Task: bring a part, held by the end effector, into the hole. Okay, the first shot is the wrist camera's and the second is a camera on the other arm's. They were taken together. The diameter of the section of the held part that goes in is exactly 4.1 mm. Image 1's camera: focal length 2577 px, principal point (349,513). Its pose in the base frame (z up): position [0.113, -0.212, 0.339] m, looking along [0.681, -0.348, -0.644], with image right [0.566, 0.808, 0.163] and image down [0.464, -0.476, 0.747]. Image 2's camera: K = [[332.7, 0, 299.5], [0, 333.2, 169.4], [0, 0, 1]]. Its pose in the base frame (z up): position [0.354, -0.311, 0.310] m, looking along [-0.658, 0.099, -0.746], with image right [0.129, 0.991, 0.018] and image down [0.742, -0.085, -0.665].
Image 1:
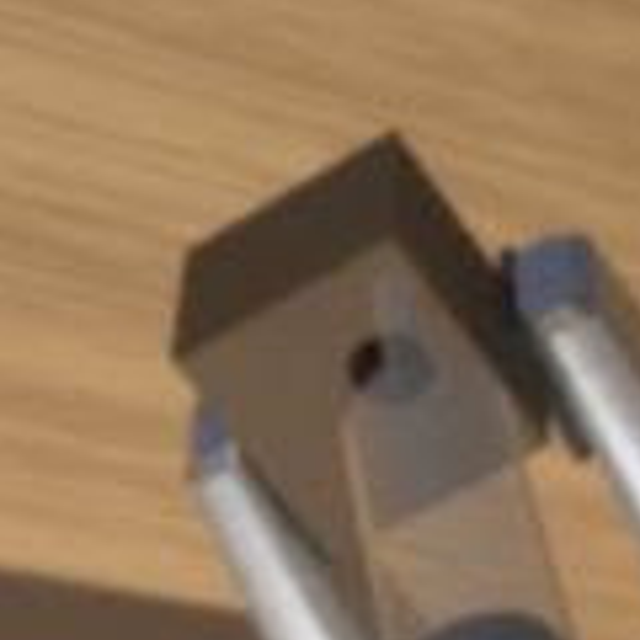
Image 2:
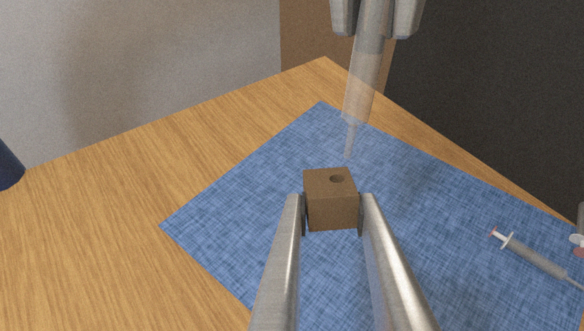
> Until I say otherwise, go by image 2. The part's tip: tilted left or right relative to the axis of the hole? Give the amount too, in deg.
left, 7°
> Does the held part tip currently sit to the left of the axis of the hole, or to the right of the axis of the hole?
right
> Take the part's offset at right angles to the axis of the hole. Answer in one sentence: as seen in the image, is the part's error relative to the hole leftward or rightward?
Its error is rightward.
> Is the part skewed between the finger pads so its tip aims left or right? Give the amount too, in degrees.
left, 8°
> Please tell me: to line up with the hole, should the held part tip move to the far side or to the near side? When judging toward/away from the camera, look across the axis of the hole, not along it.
near side
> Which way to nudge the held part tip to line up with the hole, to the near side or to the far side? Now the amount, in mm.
near side, 11 mm
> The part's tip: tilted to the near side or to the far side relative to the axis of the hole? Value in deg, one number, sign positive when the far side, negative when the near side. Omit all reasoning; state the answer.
2
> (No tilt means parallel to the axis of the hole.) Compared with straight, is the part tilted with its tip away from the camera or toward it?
It's tilted with its tip away from the camera.
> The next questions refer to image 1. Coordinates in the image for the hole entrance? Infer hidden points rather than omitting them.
(390,370)
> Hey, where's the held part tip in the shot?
(393,289)
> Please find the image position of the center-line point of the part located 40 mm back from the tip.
(467,586)
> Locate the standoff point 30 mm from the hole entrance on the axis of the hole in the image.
(387,585)
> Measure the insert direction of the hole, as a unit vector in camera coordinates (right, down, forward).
[0.02, -0.58, 0.81]
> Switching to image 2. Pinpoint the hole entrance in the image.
(337,178)
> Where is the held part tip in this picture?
(347,156)
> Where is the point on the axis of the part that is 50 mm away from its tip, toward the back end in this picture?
(368,50)
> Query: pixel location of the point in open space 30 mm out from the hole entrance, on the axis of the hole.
(338,118)
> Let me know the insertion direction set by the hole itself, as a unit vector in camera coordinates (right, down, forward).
[0.03, 0.85, 0.52]
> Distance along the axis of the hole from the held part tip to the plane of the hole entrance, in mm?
6 mm
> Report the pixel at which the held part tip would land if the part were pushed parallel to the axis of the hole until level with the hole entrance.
(346,167)
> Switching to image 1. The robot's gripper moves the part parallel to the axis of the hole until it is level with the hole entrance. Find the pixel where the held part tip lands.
(393,251)
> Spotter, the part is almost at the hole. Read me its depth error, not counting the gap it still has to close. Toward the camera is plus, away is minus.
+11 mm
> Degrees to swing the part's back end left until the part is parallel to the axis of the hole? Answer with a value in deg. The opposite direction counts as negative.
8
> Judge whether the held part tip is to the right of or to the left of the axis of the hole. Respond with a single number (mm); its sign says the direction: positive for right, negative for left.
0
